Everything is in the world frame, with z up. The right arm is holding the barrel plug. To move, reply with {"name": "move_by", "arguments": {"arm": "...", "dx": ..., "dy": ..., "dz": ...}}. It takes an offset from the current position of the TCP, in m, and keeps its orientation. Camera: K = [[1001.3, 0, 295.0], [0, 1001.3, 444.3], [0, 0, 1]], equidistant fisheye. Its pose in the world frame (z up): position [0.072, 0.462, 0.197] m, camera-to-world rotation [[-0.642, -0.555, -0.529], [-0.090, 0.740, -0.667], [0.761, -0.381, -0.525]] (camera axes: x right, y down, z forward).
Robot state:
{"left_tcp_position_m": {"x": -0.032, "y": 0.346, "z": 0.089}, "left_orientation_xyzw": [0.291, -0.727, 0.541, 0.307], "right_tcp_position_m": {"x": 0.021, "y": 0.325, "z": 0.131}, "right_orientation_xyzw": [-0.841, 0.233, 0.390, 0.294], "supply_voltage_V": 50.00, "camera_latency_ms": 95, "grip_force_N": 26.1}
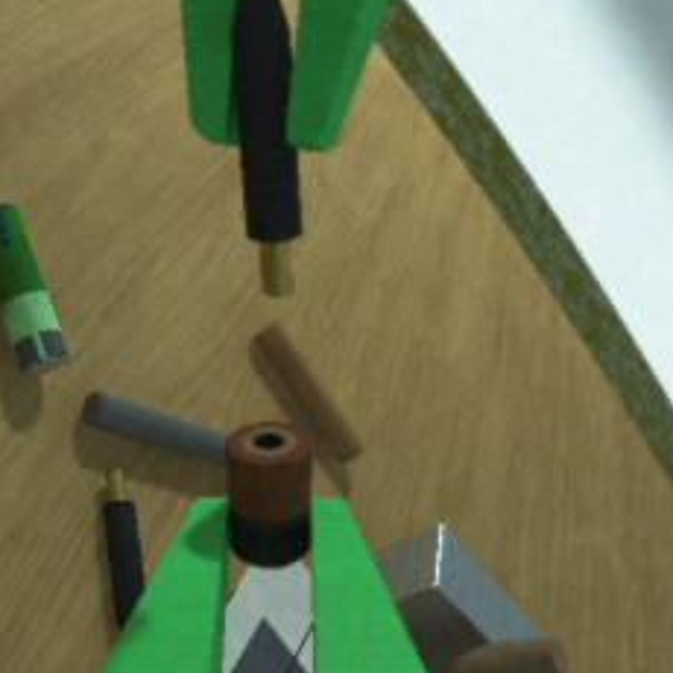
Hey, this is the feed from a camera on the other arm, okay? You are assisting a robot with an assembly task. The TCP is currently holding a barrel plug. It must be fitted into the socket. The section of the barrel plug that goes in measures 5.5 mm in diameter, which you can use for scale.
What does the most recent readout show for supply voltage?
50.00 V
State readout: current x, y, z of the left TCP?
{"x": -0.032, "y": 0.346, "z": 0.089}
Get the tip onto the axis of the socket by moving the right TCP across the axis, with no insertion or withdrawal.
{"name": "move_by", "arguments": {"arm": "right", "dx": 0.002, "dy": 0.005, "dz": 0.000}}
